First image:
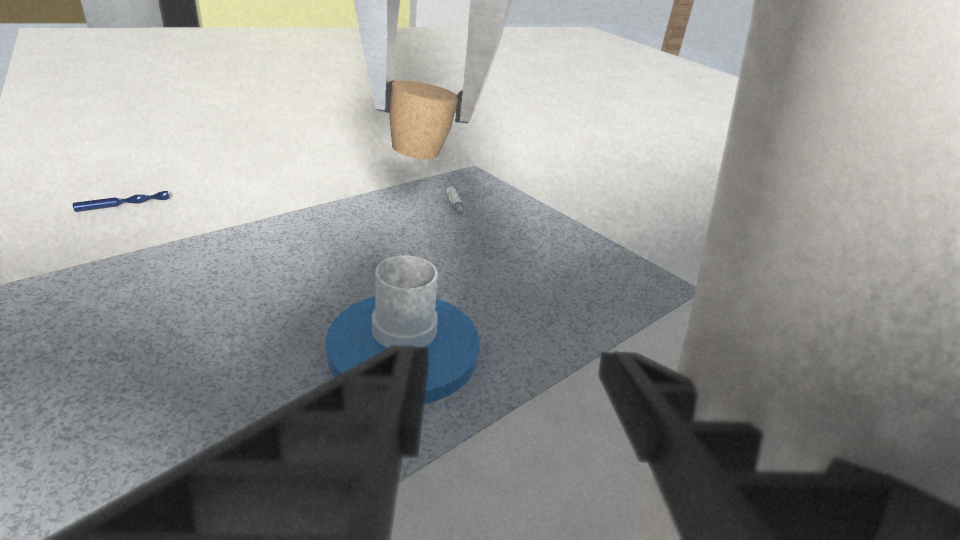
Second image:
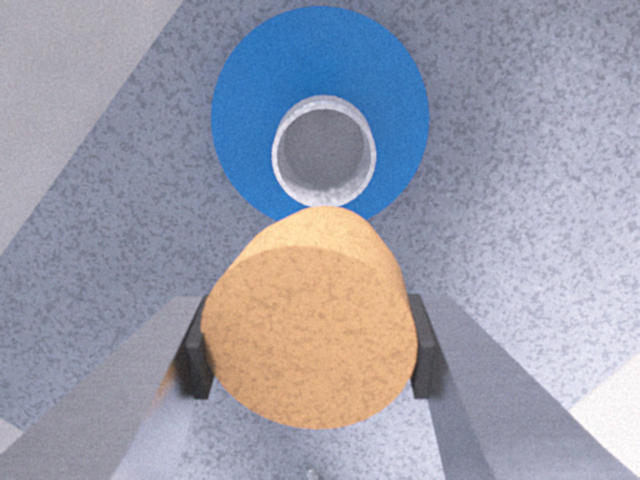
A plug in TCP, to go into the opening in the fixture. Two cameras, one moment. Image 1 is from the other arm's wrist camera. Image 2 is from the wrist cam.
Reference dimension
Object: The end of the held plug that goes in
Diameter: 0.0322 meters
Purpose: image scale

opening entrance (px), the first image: [406, 271]
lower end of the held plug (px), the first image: [415, 150]
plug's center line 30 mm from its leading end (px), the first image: [425, 93]
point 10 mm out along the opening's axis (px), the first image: [407, 257]
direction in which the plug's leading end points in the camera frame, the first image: [-0.22, 0.86, 0.47]
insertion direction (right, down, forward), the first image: [-0.10, 0.83, 0.55]
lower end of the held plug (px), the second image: [327, 259]
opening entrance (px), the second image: [323, 157]
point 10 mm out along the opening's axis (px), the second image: [323, 161]
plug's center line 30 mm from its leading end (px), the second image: [308, 338]
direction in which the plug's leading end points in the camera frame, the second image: [0.11, -0.39, 0.91]
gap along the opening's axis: 69 mm
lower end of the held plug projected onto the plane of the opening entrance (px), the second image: [325, 192]
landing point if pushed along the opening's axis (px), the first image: [410, 260]
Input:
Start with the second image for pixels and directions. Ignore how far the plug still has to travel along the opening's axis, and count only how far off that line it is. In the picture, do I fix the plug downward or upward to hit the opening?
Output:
Fix it upward in the picture.
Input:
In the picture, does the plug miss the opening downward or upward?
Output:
It misses downward in the picture.
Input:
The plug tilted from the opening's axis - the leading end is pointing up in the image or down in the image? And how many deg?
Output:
up, 5°
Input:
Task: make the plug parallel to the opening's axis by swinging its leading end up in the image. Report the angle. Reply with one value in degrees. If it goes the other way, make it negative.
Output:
-5
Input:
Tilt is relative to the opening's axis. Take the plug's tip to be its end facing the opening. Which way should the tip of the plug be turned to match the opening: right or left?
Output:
Left
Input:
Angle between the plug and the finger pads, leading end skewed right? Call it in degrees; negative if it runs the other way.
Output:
6
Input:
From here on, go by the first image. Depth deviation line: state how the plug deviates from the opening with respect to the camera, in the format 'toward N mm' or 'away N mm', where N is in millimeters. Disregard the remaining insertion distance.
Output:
away 12 mm
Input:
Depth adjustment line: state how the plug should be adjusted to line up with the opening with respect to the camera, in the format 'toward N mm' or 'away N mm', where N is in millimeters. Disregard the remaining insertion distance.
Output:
toward 12 mm
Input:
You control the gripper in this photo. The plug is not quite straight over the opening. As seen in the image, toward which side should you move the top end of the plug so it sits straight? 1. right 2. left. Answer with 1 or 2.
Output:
2
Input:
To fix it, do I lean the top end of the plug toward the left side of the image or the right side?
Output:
Left side
